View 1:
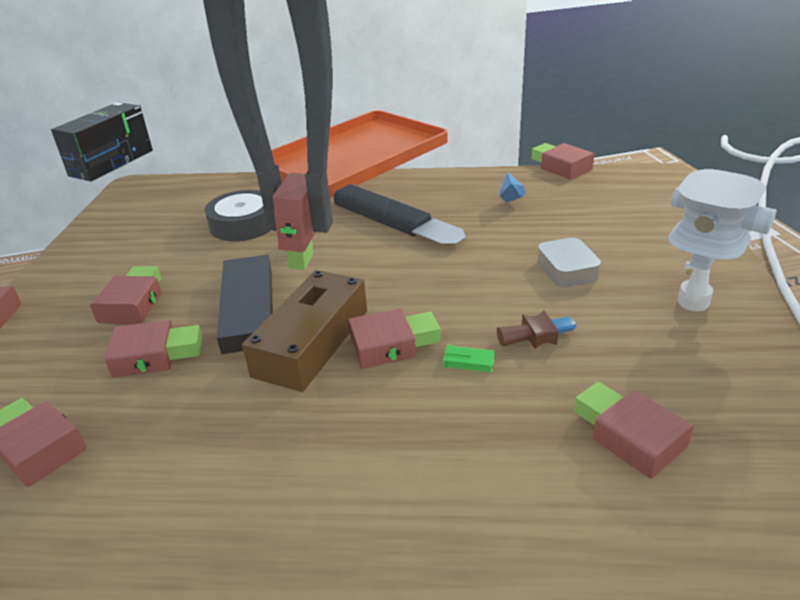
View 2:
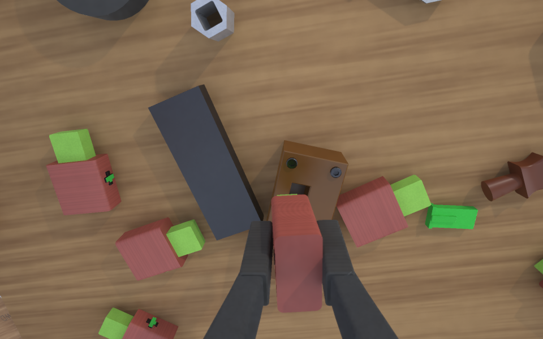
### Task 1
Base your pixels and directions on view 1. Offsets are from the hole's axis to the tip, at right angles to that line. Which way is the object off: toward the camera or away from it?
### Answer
Away from the camera, 5.5 mm.

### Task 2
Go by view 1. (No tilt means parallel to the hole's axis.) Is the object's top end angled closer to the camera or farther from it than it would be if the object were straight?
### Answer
It's angled closer to the camera.

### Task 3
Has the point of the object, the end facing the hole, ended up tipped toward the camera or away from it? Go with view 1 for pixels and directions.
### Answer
Away from it

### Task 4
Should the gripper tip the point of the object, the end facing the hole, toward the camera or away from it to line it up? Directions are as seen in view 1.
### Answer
Toward the camera

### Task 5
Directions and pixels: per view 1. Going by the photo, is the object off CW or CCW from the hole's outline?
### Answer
It's off 14° CCW.

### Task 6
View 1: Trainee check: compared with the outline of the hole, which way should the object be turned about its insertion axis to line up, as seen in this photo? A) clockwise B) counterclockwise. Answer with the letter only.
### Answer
A

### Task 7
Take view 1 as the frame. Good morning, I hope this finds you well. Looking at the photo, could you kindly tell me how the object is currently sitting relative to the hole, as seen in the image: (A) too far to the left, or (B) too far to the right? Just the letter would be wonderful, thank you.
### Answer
A

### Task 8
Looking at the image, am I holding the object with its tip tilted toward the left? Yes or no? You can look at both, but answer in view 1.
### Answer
Yes

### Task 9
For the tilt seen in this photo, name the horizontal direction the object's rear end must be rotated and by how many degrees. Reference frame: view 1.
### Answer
Left, 4°

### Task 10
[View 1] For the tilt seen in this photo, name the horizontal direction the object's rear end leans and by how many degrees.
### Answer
Right, 4°
